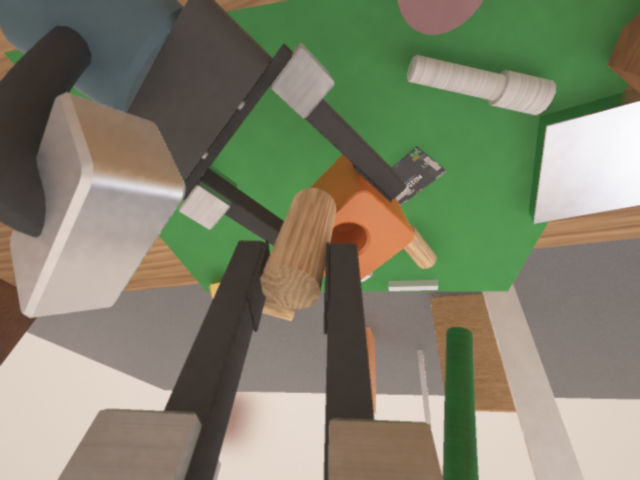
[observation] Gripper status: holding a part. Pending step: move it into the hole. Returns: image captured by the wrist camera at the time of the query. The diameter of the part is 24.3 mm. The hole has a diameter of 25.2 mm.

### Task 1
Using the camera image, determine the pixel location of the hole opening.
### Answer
(347, 241)

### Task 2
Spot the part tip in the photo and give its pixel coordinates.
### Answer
(314, 207)

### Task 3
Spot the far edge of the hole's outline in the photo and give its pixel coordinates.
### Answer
(348, 257)

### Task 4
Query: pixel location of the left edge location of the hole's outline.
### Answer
(327, 243)

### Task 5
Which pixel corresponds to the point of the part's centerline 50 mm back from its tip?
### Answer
(295, 270)

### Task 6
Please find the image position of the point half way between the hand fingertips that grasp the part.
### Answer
(298, 257)

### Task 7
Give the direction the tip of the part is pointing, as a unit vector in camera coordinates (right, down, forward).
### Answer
[0.14, -0.62, 0.77]

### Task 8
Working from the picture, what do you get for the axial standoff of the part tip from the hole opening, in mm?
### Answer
5.1 mm

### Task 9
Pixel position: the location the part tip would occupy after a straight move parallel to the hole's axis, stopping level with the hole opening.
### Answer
(313, 203)

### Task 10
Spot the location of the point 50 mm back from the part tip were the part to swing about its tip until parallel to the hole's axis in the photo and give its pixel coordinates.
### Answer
(316, 267)

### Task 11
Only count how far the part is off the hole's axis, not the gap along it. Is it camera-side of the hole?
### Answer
Yes.

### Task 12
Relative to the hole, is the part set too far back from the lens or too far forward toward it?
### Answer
Too far forward toward the lens, 29.1 mm.

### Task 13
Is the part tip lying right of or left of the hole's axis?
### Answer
left

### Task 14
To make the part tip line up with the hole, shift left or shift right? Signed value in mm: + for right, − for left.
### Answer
16.8

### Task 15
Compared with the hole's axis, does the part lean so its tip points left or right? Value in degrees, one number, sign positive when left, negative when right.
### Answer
-11

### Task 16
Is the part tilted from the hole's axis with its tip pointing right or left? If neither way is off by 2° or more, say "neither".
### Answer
right

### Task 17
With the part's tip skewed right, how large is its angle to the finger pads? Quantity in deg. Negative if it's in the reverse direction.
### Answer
6
